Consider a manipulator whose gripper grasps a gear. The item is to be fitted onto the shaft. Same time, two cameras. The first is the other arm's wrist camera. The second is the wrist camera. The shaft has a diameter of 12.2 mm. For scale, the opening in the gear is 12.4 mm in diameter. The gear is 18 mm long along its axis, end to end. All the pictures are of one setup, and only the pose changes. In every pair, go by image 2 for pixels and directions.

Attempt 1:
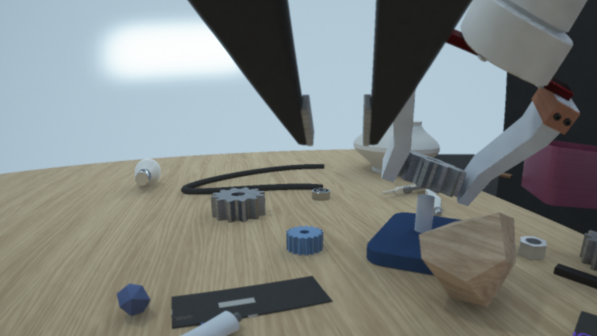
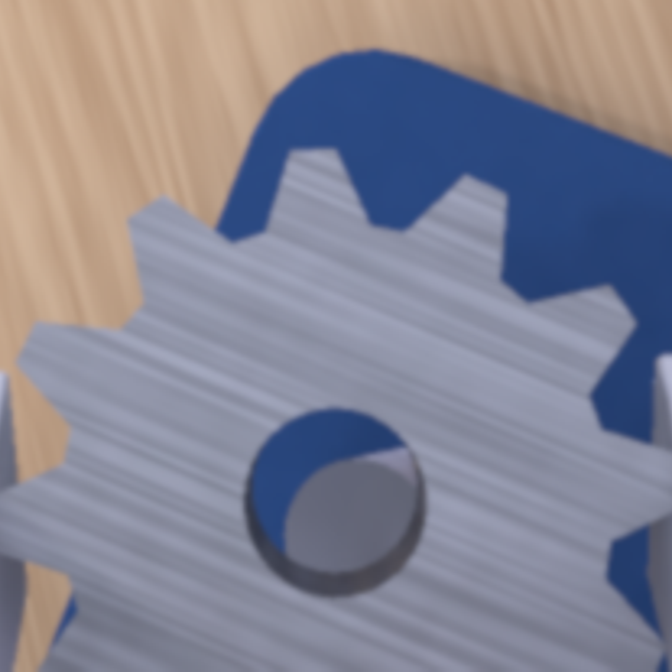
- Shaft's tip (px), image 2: (359,539)
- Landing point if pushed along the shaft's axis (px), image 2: (361,480)

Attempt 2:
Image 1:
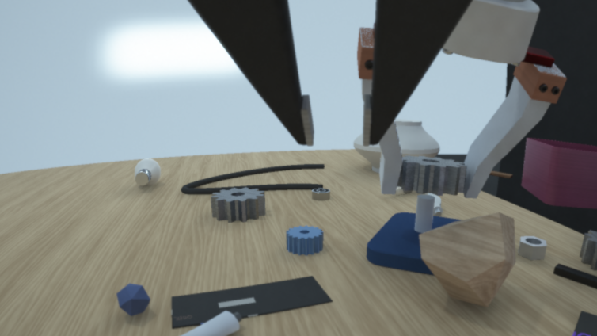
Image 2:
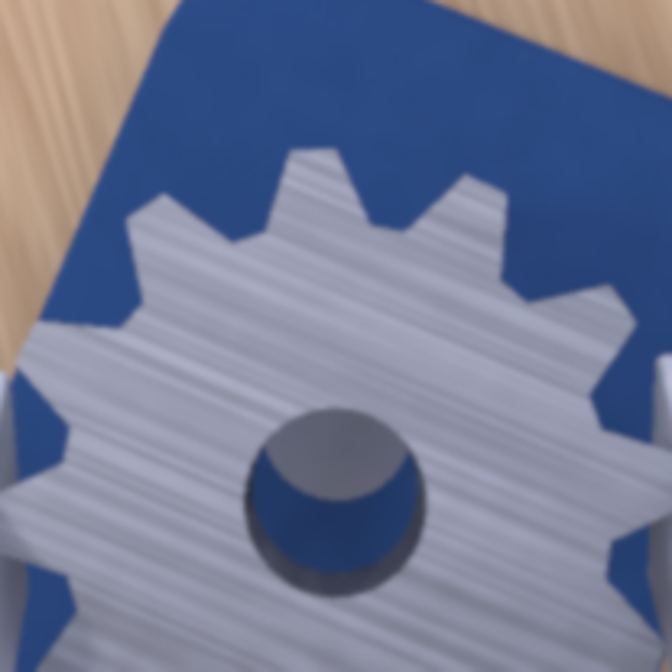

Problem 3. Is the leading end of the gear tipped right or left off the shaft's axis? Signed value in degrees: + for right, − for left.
-2
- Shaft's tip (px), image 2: (337,420)
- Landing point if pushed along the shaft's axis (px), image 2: (337,478)

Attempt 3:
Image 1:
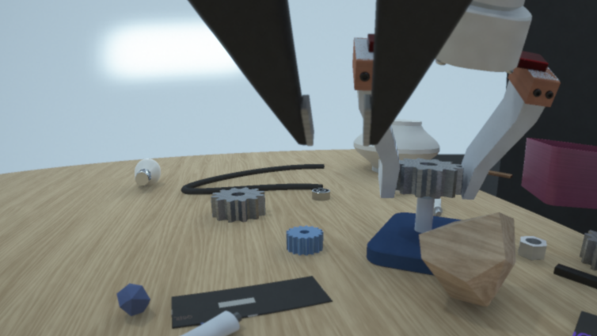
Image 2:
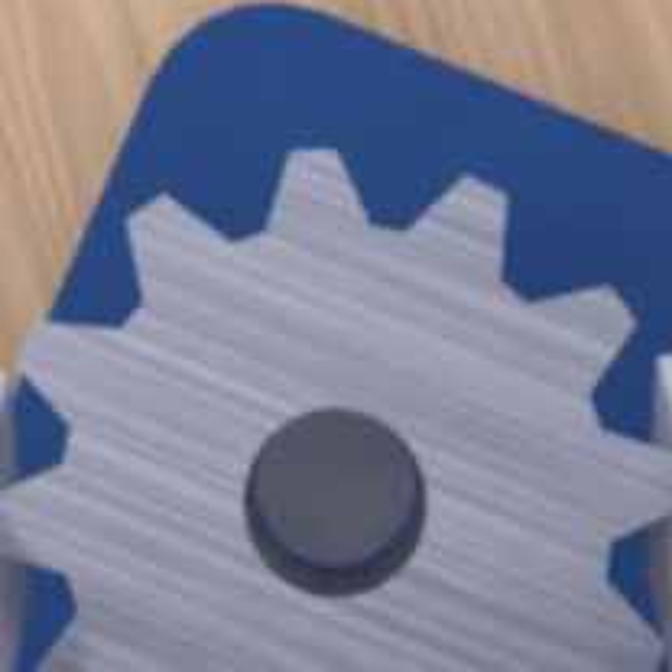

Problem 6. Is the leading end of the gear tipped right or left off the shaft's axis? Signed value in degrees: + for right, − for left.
0
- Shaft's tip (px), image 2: (334,482)
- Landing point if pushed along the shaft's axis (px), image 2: (334,482)

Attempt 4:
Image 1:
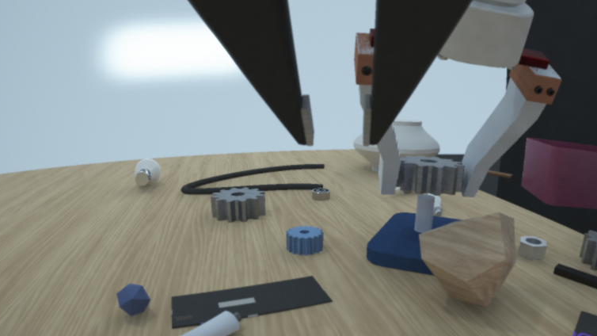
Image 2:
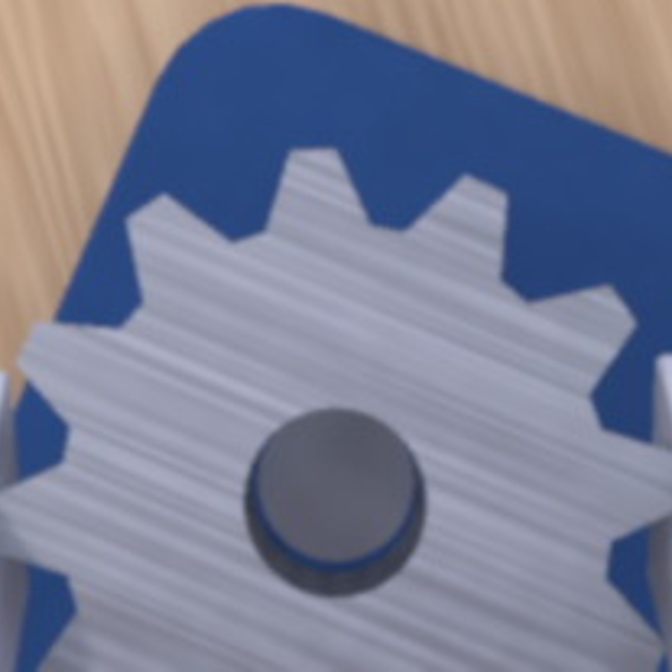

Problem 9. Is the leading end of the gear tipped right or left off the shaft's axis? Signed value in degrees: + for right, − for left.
-1
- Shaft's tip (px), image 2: (335,480)
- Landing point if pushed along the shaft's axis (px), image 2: (335,481)
